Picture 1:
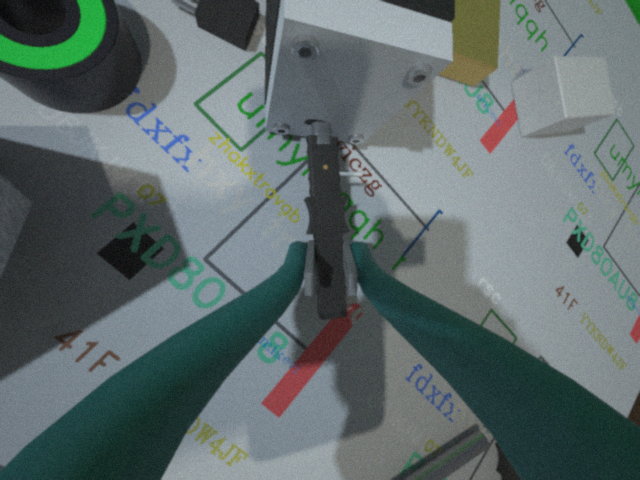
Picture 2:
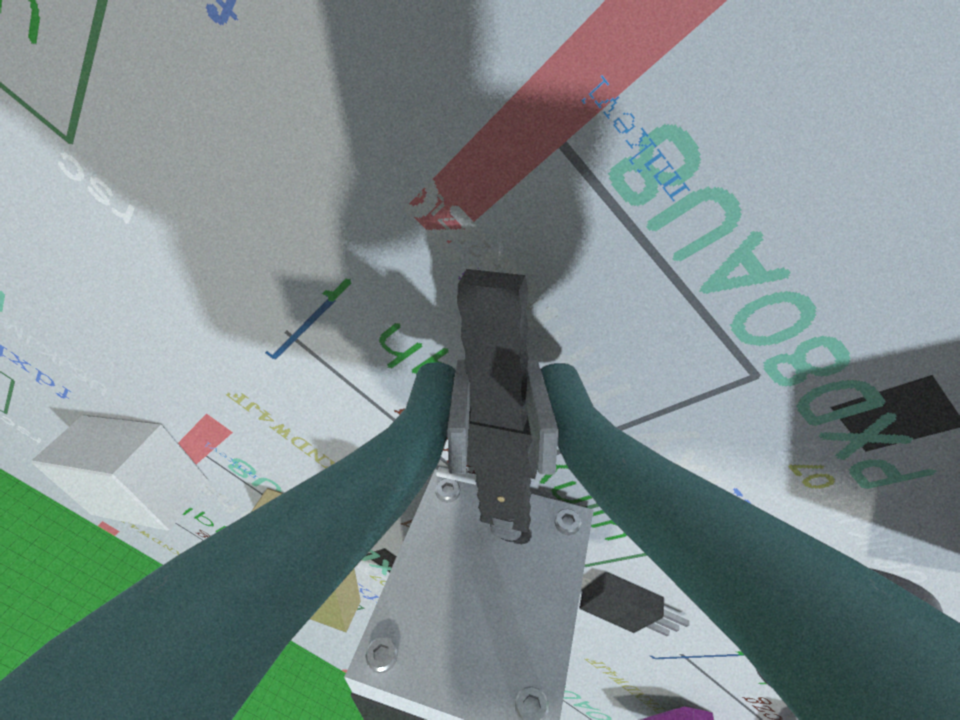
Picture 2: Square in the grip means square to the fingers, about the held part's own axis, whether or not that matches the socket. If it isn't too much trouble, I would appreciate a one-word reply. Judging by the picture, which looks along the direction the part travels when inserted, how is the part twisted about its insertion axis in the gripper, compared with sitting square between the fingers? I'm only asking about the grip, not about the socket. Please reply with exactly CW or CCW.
CW
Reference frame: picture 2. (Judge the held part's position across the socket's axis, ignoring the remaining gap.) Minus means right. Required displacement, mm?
-2.0 mm
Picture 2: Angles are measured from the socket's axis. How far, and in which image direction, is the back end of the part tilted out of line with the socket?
4° to the left
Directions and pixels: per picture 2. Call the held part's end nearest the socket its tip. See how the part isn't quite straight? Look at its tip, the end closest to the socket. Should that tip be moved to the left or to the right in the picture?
Left
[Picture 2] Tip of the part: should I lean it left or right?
Left.
